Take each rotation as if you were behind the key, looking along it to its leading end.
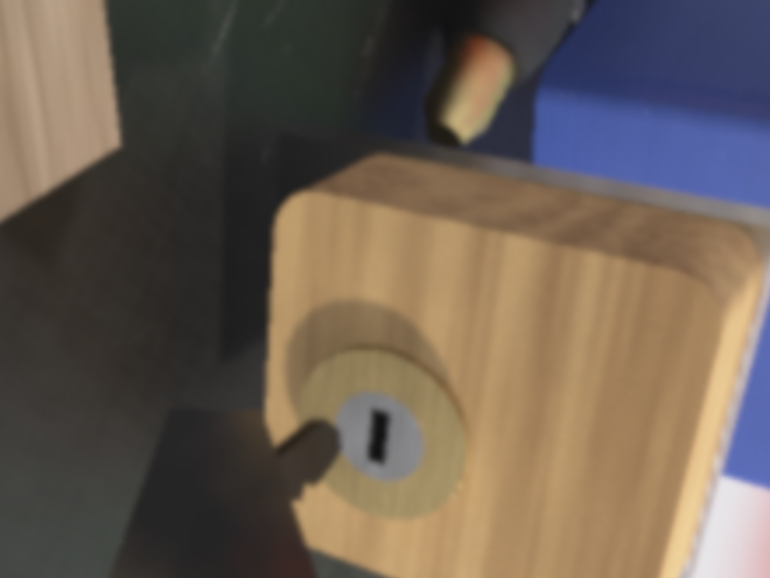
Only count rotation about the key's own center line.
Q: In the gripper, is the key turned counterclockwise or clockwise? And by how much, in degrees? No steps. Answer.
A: counterclockwise, 13°
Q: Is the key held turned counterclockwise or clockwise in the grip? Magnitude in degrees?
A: counterclockwise, 13°
